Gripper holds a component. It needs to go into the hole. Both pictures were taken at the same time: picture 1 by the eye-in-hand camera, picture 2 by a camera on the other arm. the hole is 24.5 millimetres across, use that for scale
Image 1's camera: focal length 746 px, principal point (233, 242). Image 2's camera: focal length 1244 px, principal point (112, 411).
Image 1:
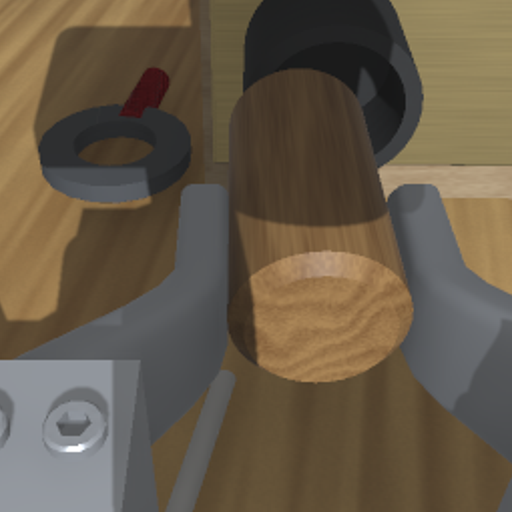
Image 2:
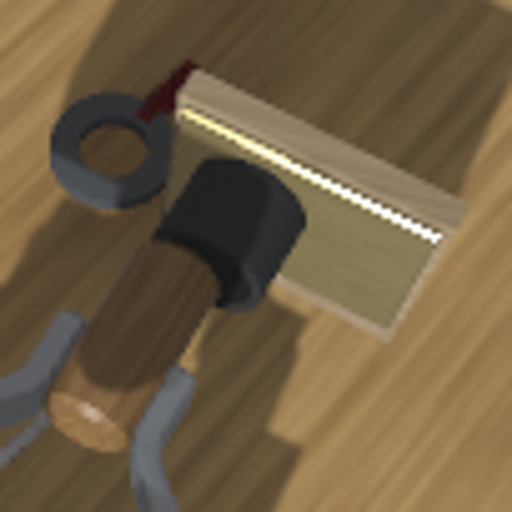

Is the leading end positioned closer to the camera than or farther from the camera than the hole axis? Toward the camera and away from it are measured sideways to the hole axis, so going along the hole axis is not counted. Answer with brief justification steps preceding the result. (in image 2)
Image 2: leading end at (180, 266), hole at (204, 271)
Image 1: leading end at (295, 123), hole at (332, 109)
Let g be the gap along the axis, d the offset away from image 2's camera, and s the offset to the right in image 2
s ≈ -5.5 mm
In image 2 it looks 1.9 mm out along the axis: 0.89 g + 0.46 d = 1.9
In image 1 it looks 1.2 mm out along the axis: 0.51 g + 0.8 d + 0.33 s = 1.2
Solving: g = 0.3 mm, d = 3.6 mm
=> farther
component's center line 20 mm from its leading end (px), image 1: (303, 193)
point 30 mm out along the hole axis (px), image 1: (349, 220)
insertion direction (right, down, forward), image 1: [0.02, -0.64, 0.76]
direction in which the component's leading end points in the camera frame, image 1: [0.00, -0.64, 0.76]
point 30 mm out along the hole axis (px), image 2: (142, 370)
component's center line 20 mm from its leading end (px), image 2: (141, 331)
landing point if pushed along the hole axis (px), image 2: (181, 264)
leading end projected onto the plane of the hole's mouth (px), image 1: (295, 122)
